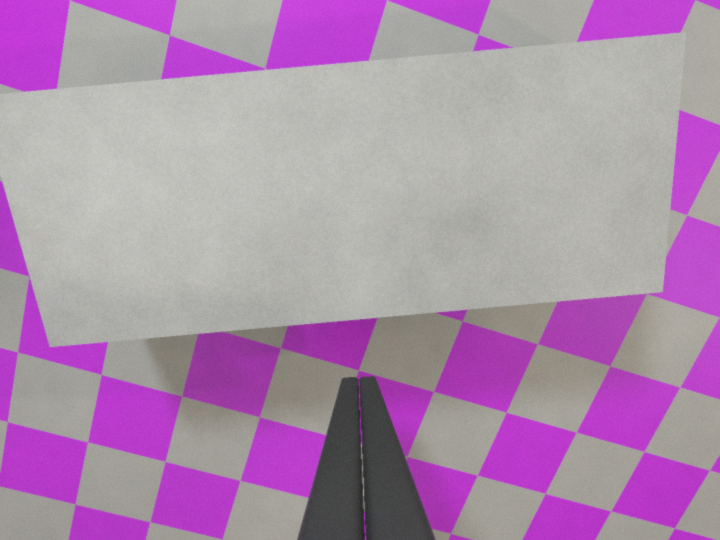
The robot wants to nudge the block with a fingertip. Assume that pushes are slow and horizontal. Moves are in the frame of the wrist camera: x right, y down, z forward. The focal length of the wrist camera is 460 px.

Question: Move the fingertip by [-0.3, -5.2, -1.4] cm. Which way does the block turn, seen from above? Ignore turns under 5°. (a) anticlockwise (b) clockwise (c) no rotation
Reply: c
